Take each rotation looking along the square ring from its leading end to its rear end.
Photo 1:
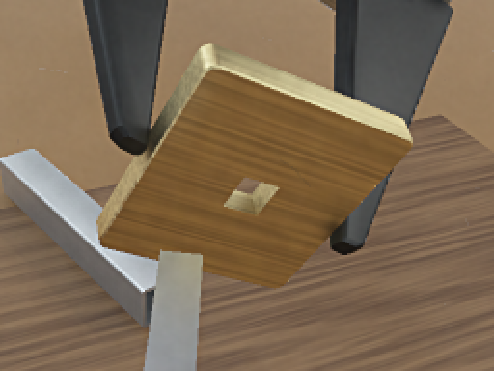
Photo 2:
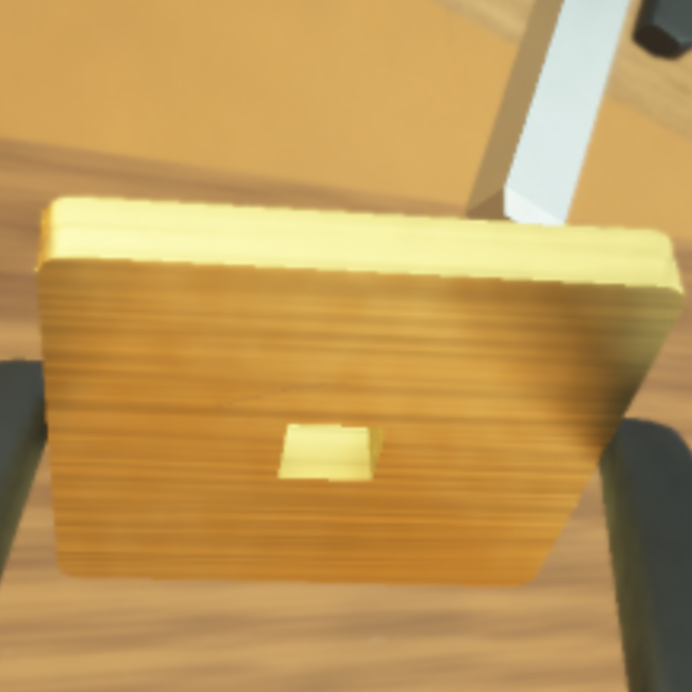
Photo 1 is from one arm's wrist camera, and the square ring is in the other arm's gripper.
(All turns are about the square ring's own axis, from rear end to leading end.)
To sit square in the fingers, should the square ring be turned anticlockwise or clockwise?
clockwise

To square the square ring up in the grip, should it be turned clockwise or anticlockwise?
clockwise

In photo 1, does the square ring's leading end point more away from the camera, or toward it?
toward
